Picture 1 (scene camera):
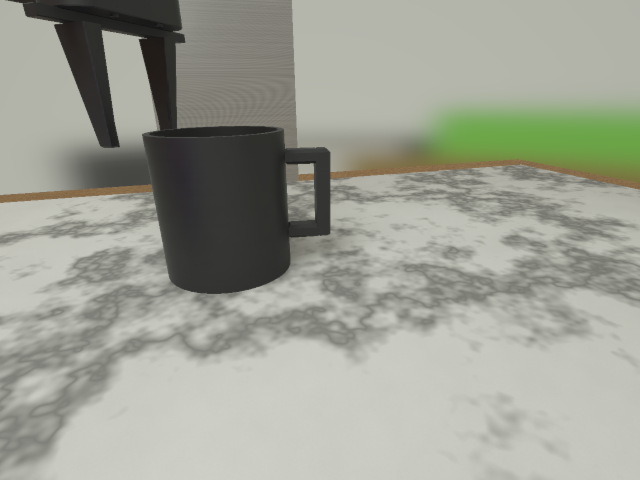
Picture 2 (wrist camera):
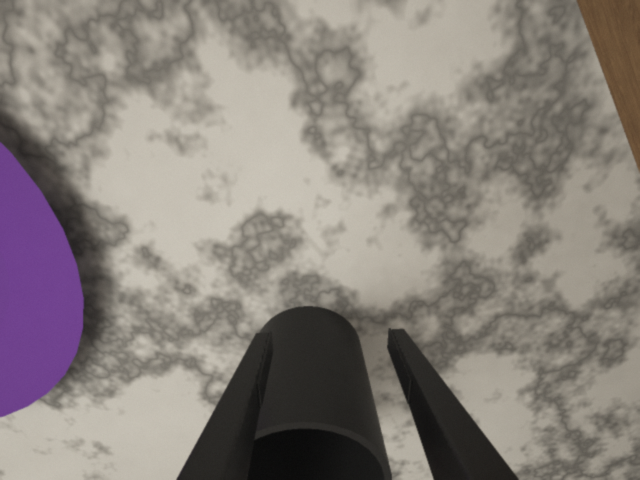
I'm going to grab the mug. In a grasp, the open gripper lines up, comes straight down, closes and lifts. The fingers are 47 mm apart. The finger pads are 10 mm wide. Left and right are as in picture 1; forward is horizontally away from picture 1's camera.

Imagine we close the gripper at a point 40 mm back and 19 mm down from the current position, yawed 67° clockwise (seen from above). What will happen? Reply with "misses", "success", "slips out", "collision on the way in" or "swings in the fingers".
collision on the way in
